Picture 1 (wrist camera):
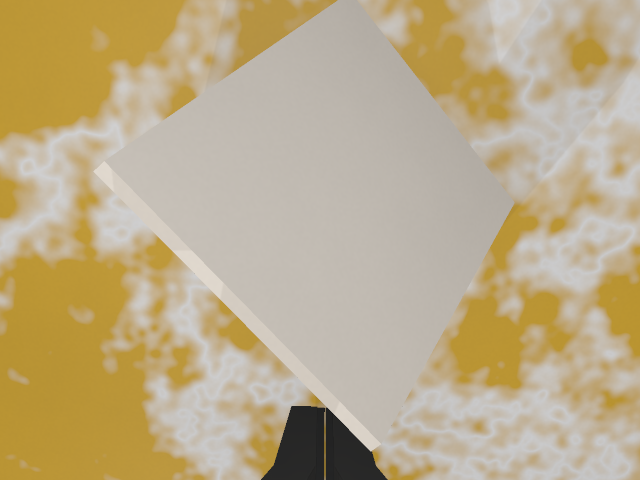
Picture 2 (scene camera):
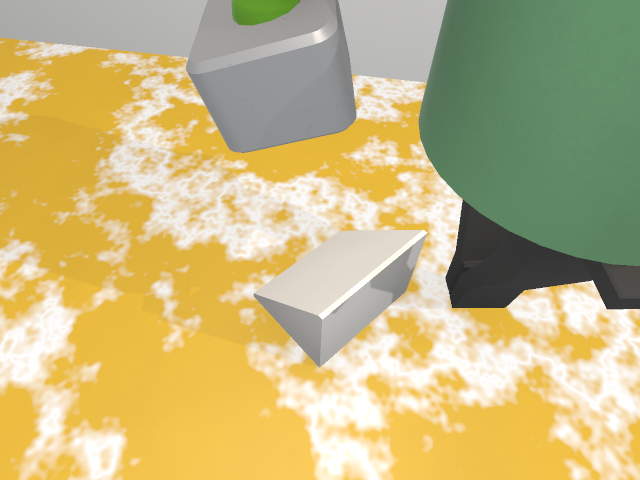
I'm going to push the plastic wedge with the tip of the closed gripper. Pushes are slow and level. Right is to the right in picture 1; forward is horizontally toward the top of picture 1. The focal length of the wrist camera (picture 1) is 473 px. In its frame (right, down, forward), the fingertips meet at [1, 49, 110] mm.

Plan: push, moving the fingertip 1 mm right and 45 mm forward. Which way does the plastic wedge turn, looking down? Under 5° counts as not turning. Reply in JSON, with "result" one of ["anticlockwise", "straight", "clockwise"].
{"result": "anticlockwise"}
